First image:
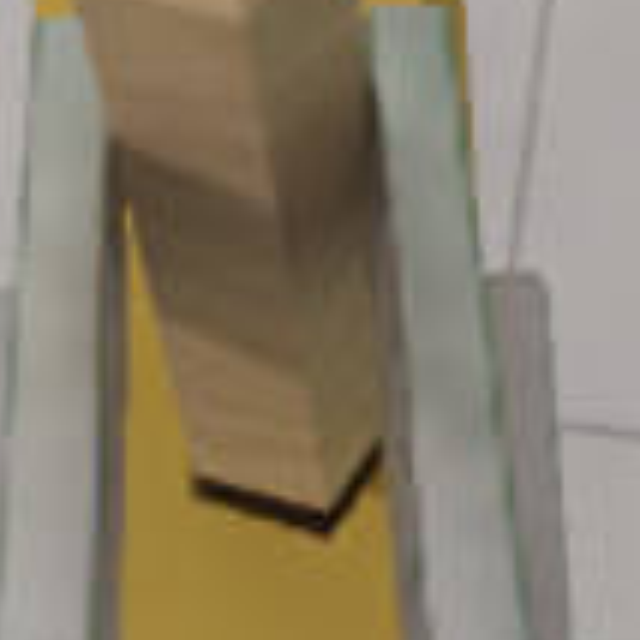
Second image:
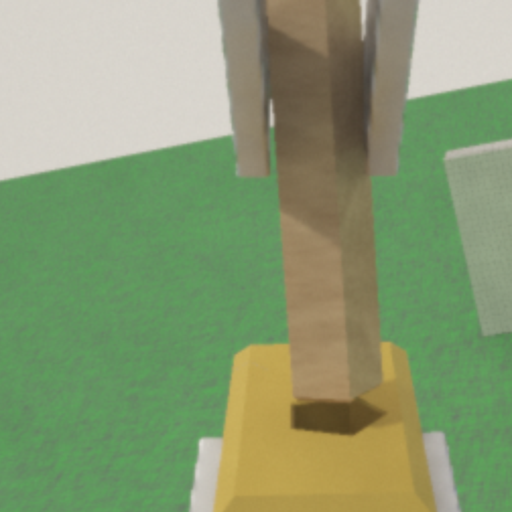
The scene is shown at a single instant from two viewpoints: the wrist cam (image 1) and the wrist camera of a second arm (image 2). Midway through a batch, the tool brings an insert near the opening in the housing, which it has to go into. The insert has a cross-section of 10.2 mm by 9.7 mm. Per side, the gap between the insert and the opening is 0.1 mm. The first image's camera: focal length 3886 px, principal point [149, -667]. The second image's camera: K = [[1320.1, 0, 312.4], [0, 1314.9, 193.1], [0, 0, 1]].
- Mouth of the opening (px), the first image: [290, 422]
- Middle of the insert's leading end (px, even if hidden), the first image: [288, 406]
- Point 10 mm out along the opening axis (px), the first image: [285, 366]
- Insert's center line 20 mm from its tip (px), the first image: [259, 246]
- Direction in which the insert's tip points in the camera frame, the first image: [0.09, 0.56, 0.82]
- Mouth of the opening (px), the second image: [334, 414]
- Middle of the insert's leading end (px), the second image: [333, 390]
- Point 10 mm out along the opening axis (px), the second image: [332, 327]
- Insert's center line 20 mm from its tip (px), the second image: [322, 209]
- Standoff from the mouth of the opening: 2.8 mm
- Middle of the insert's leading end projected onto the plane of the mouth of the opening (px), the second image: [334, 413]
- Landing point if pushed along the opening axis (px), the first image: [289, 421]

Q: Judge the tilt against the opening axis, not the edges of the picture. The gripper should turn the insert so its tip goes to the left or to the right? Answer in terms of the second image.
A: So the tip goes to the left.

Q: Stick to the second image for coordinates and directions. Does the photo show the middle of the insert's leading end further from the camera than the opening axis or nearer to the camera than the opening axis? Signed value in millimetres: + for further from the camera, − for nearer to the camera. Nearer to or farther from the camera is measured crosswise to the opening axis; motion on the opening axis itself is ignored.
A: +0.1

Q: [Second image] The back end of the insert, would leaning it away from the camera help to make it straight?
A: No

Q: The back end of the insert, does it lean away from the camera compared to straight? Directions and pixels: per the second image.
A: Yes

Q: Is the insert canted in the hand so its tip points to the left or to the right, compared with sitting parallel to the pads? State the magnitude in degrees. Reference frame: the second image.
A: Right, 3°

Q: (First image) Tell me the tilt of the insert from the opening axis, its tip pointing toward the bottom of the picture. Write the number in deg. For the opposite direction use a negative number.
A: +5

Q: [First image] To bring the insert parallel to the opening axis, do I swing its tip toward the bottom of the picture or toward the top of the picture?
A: Up

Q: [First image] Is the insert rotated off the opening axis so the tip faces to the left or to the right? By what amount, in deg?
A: Right, 2°
